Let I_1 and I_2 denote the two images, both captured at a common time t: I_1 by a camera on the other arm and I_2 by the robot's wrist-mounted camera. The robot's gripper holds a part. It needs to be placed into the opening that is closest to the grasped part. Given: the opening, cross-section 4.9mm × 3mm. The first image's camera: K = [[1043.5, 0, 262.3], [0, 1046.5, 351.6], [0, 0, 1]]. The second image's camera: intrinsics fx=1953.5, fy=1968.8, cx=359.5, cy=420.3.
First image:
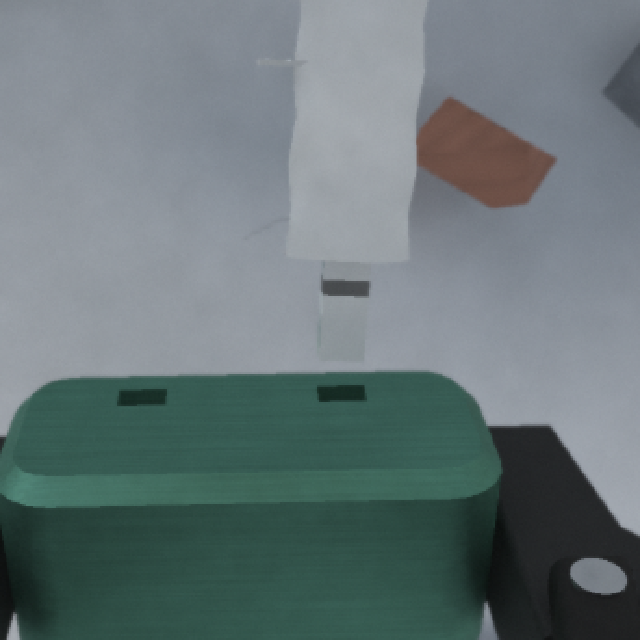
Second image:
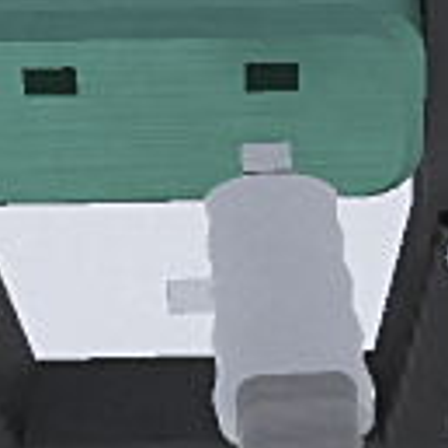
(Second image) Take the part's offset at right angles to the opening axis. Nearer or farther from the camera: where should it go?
nearer
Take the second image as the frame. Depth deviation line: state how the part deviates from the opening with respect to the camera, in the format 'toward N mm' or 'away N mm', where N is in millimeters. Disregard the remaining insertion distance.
away 4 mm
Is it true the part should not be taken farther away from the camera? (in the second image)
Yes
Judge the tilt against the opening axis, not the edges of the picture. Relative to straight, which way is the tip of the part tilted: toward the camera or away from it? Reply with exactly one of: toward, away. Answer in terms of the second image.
away
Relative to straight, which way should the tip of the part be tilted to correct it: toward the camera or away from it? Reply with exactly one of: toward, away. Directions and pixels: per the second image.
toward
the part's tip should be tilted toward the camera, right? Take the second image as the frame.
yes
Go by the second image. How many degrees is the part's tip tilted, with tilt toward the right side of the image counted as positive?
-2.8°
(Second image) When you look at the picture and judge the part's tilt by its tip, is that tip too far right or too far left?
The tip is too far left.
